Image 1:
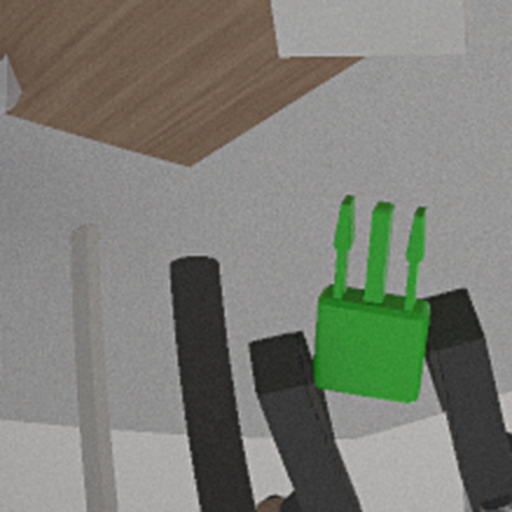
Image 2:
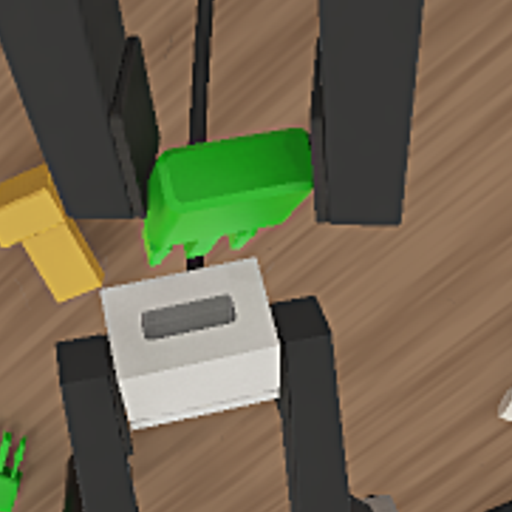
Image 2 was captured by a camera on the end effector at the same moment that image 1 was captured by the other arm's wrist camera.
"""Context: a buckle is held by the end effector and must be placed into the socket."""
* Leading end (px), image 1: [384, 205]
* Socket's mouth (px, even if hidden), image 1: [378, 28]
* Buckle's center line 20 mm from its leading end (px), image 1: [374, 306]
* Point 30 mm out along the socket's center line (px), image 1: [394, 177]
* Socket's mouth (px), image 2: [188, 317]
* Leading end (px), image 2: [192, 240]
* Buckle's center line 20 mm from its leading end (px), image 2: [215, 205]
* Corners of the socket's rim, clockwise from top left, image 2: [139, 312], [230, 293], [237, 321], [145, 341]
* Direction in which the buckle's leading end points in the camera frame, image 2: [-0.33, 0.23, 0.92]
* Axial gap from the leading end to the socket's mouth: 33.2 mm
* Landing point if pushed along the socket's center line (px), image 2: [202, 335]
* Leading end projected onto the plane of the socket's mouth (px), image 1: [364, 40]
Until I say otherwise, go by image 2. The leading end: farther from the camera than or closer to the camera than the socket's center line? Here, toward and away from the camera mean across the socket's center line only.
Closer
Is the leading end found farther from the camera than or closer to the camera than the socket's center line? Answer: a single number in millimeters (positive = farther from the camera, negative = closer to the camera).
-3.9
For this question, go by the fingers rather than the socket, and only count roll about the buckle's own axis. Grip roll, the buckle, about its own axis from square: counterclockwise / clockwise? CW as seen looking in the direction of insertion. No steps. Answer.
Counterclockwise
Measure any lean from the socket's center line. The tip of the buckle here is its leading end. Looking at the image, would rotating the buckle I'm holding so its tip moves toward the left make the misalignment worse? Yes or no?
Yes
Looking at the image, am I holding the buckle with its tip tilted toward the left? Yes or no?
Yes
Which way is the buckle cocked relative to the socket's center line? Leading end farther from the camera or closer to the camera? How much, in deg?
18° farther
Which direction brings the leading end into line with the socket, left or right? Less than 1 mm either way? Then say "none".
Left
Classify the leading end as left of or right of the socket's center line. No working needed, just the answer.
Right
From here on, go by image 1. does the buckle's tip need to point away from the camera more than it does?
no
